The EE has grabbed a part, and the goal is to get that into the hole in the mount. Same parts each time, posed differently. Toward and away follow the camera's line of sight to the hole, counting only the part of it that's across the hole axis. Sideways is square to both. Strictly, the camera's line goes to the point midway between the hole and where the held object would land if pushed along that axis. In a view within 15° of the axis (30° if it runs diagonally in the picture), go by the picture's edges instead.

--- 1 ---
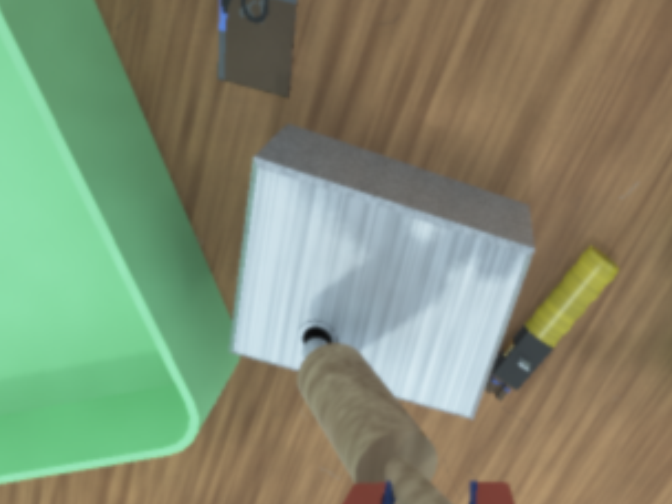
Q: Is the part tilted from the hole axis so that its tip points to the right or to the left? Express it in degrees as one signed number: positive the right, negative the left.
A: -23
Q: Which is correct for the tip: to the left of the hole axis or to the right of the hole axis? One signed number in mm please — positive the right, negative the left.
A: 0.6
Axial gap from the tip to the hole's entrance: 3.4 mm

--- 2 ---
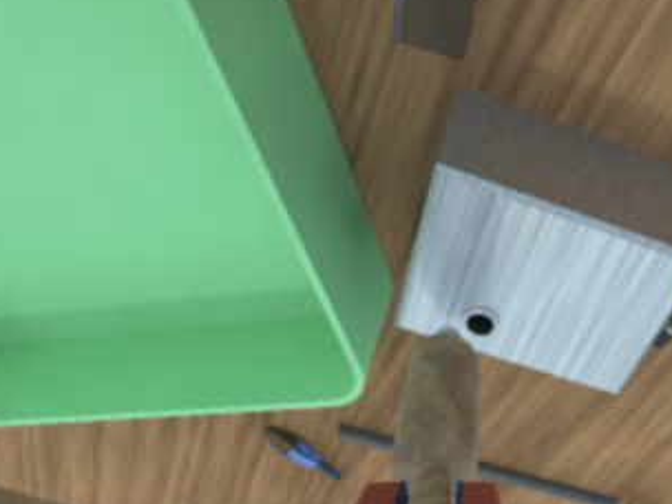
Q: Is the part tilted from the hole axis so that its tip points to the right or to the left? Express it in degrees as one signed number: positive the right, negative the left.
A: -3
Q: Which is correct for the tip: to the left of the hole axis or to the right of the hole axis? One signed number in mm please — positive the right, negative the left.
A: -8.1
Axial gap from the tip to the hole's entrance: 6.8 mm

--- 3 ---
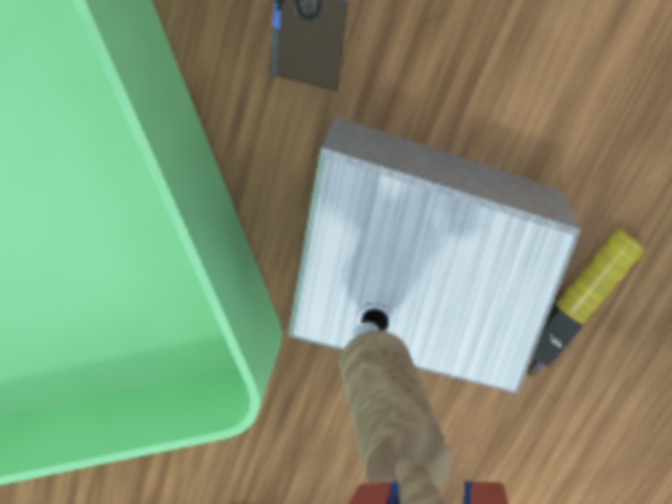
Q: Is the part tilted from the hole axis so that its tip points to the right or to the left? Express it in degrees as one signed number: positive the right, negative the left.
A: -12
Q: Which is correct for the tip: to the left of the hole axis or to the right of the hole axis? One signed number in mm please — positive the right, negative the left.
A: -1.9
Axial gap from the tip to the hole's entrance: 12.2 mm

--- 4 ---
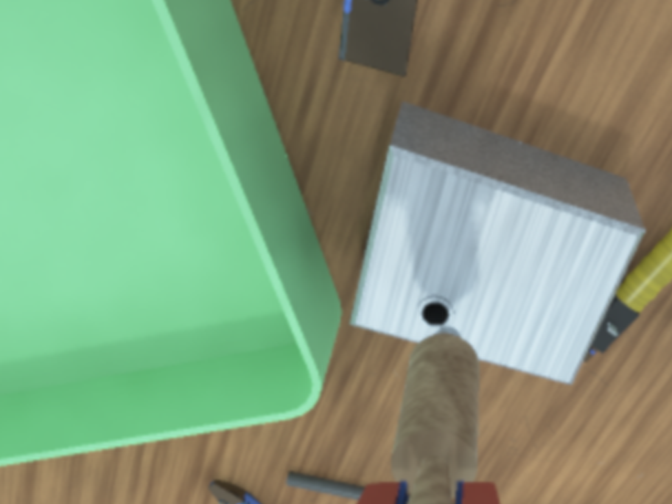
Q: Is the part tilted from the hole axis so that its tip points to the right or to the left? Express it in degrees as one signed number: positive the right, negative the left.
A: 1
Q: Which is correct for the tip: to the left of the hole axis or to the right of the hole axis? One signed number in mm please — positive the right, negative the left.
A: 4.0
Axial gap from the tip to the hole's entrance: 14.3 mm

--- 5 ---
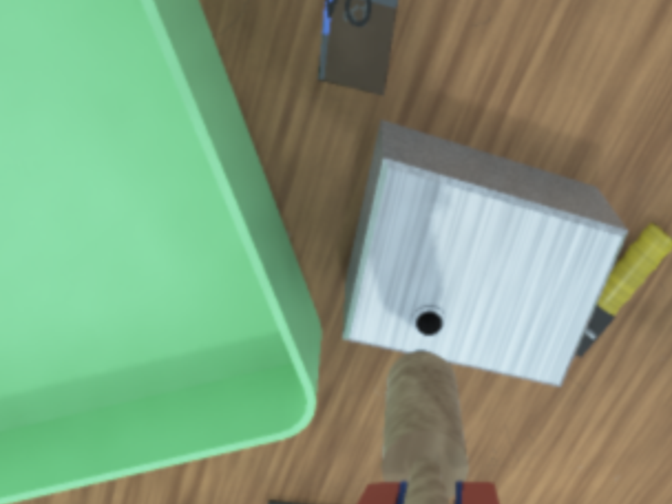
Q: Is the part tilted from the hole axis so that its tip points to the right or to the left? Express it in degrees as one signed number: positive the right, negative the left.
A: 1
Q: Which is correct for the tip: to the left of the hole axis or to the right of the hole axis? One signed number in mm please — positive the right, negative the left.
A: -3.8
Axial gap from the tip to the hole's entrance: 15.9 mm

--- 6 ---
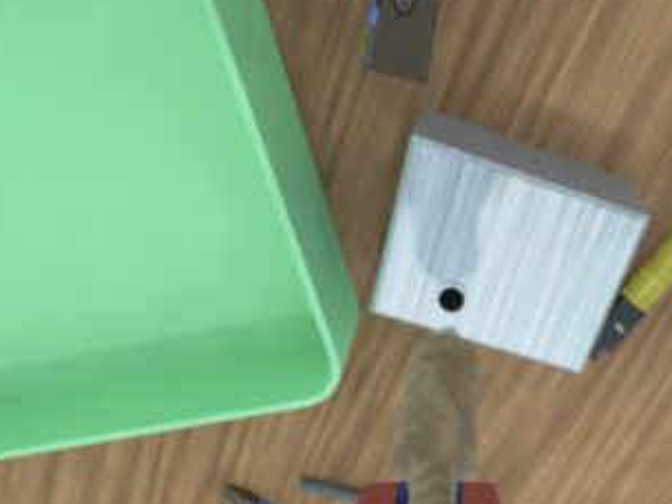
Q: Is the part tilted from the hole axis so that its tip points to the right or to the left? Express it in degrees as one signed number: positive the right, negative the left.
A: 0
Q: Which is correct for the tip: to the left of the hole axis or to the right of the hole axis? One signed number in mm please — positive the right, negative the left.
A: 0.0
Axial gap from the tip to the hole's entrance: 26.4 mm

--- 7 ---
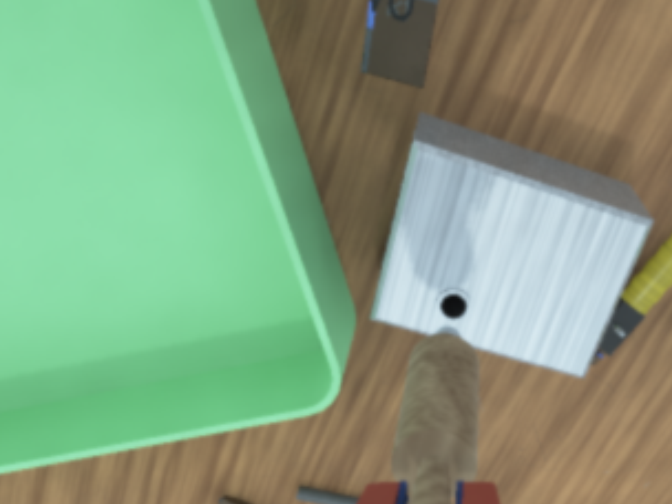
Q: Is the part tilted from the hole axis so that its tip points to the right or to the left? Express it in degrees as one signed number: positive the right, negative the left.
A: 2
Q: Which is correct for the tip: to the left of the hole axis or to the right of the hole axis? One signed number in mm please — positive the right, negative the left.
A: -1.6
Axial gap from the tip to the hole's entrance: 23.0 mm

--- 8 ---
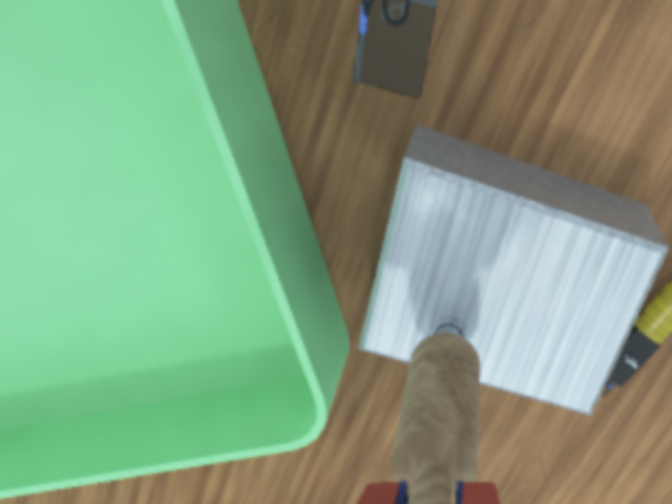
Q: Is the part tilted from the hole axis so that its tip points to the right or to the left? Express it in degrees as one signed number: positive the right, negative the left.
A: 0
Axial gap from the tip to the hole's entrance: 0.2 mm
